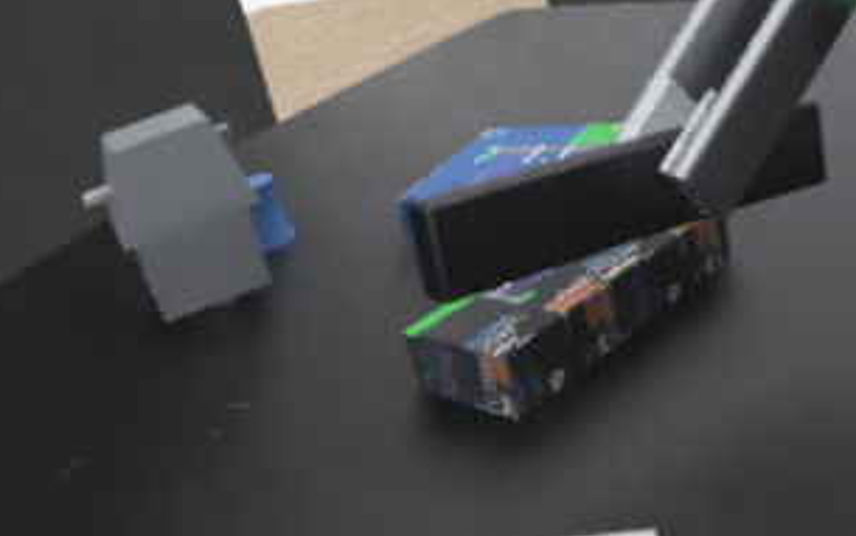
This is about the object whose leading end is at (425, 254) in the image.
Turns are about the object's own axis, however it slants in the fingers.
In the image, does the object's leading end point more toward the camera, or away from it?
Toward
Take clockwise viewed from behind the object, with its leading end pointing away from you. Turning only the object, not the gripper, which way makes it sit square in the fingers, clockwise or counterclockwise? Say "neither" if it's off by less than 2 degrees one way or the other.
Counterclockwise
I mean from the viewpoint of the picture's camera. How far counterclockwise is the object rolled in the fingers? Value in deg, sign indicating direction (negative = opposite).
11
